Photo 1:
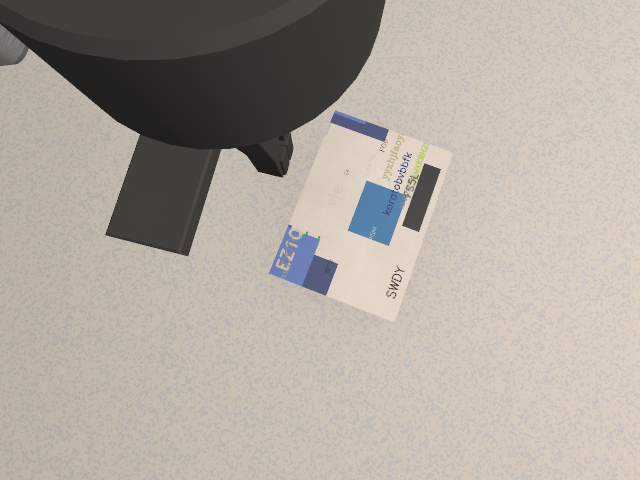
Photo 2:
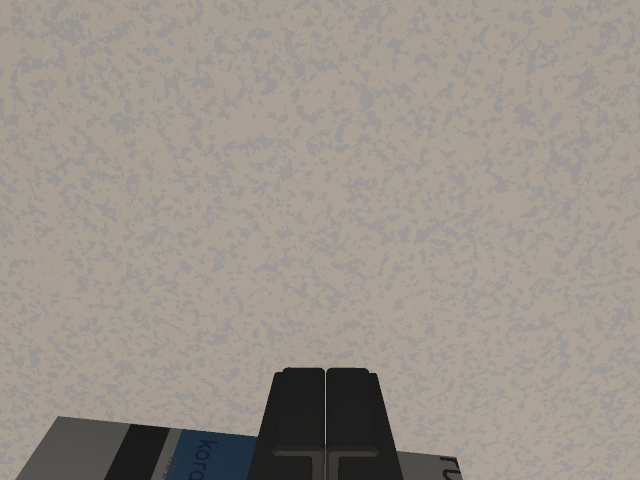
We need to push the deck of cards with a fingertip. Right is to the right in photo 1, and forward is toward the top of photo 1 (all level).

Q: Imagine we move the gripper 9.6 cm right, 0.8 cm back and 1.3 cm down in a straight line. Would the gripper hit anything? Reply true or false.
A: true
